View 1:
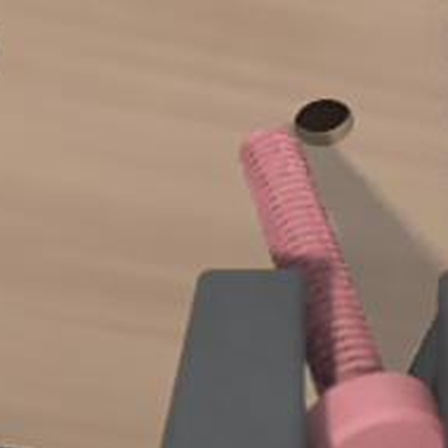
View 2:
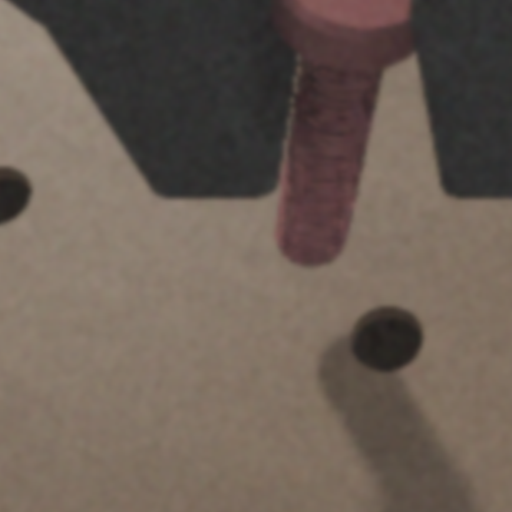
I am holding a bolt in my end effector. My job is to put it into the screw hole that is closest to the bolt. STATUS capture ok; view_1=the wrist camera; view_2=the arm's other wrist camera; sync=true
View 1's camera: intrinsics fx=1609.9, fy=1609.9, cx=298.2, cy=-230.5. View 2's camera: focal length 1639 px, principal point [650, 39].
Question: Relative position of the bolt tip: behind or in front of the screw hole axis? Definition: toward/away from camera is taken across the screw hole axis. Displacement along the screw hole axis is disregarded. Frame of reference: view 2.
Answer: Behind

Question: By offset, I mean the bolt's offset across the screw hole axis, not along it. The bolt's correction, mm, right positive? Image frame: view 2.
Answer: 5.4 mm

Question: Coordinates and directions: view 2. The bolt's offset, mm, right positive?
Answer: -5.4 mm

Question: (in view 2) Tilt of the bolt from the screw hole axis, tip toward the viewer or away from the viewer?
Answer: Away
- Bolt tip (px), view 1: [267, 148]
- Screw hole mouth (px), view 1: [323, 122]
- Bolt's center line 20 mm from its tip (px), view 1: [322, 302]
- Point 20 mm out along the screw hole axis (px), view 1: [348, 267]
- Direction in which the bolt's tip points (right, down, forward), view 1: [-0.25, -0.46, 0.85]
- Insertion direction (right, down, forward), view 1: [-0.10, -0.46, 0.88]
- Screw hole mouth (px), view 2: [387, 338]
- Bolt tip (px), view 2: [310, 237]
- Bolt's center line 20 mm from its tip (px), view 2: [334, 105]
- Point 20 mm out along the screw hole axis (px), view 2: [379, 219]
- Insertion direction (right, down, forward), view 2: [-0.10, 0.59, 0.80]
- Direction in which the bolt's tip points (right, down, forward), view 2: [-0.25, 0.57, 0.78]
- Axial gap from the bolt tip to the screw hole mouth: 8.5 mm
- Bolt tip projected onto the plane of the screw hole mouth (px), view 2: [317, 286]
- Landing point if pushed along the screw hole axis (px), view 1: [260, 91]

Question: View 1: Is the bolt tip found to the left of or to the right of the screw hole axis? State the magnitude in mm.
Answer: 5.8 mm left

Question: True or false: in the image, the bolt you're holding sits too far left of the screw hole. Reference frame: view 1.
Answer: True
